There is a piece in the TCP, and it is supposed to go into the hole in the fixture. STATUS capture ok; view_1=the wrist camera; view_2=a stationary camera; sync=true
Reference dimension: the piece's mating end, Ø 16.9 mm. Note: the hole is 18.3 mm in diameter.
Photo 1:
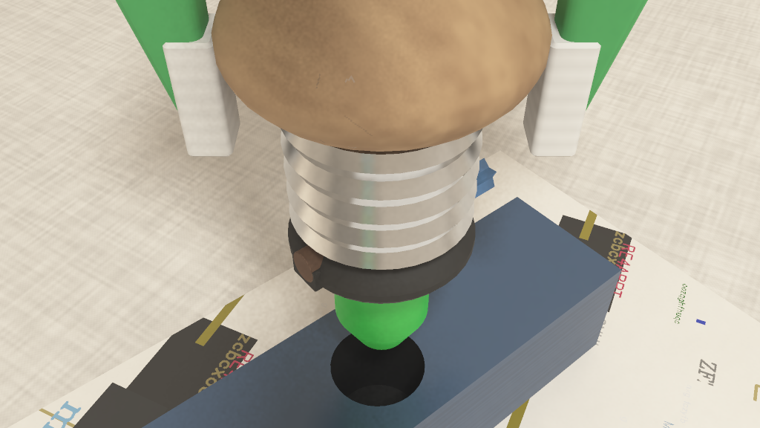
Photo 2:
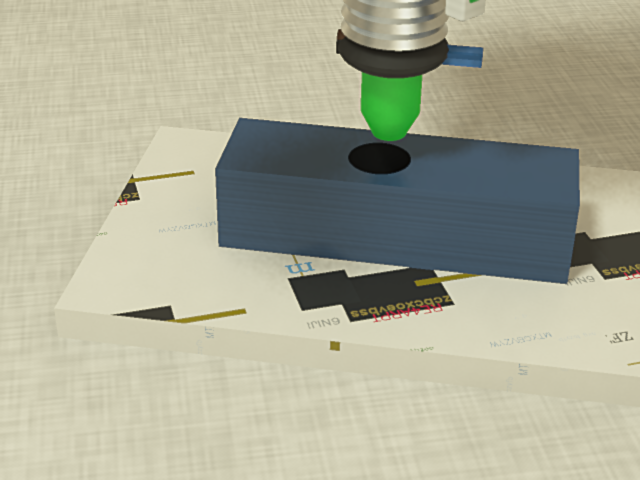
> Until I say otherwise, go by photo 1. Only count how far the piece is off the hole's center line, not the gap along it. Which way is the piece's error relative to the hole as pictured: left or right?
Right
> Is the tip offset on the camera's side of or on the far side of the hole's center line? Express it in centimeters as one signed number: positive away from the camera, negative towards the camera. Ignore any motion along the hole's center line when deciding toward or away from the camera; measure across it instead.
+0.26
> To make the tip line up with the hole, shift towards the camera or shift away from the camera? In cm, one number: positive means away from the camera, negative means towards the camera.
-0.26
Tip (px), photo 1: (381, 328)
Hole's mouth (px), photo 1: (377, 364)
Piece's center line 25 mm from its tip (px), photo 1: (381, 234)
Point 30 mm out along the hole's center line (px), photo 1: (376, 258)
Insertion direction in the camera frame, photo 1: [0.00, 0.73, 0.68]
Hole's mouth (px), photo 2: (379, 158)
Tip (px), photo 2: (389, 132)
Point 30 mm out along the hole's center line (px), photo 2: (383, 63)
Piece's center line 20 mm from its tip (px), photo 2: (392, 69)
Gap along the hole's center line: 0.78 cm
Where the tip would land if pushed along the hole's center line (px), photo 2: (387, 156)
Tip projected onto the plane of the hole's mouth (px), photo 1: (381, 353)
